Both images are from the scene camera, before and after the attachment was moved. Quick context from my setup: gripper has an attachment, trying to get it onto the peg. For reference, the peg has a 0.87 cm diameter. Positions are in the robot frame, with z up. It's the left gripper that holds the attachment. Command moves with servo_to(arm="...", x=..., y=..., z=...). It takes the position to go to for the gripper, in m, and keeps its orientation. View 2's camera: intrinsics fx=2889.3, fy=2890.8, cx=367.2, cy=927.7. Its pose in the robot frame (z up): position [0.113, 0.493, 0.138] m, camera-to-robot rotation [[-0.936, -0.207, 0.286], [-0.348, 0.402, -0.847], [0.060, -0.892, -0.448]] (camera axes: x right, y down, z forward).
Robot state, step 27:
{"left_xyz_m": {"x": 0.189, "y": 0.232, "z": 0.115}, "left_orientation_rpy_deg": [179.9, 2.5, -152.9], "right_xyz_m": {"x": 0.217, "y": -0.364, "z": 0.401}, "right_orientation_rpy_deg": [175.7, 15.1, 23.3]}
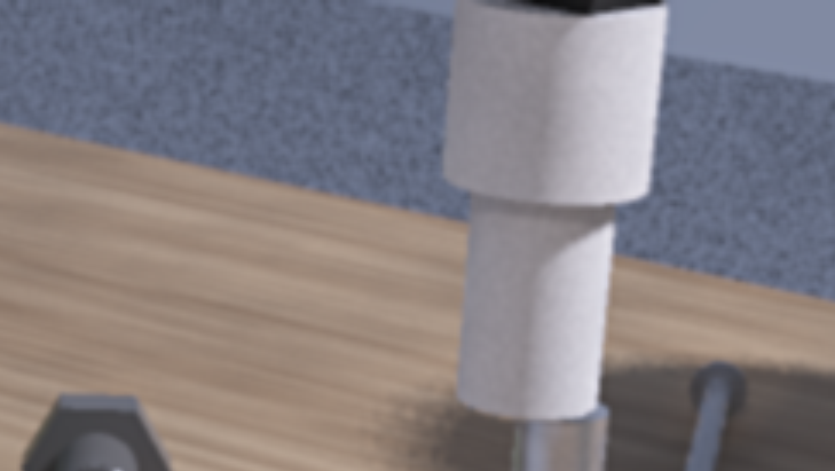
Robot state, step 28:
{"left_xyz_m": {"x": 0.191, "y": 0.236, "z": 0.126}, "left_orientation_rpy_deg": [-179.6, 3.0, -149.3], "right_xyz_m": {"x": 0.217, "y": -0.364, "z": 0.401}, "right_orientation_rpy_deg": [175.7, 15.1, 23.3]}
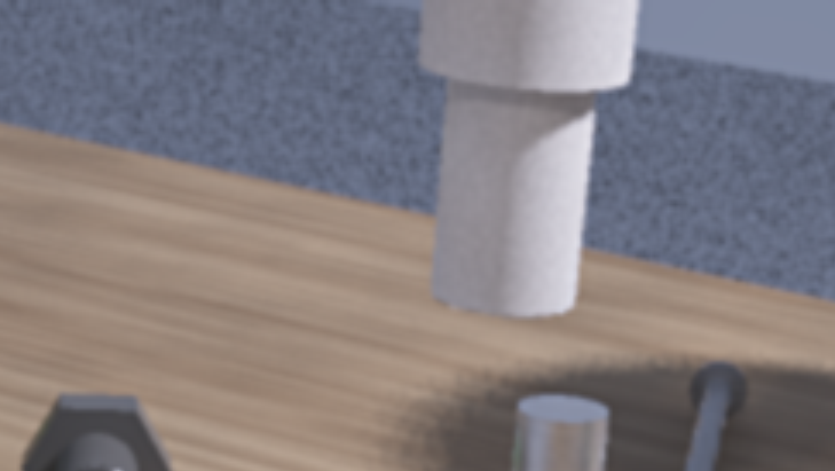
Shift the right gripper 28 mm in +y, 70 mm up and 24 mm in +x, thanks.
servo_to(arm="right", x=0.241, y=-0.336, z=0.471)

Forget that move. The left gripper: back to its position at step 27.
servo_to(arm="left", x=0.189, y=0.232, z=0.115)

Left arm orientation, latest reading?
[-179.6, 3.0, -149.3]
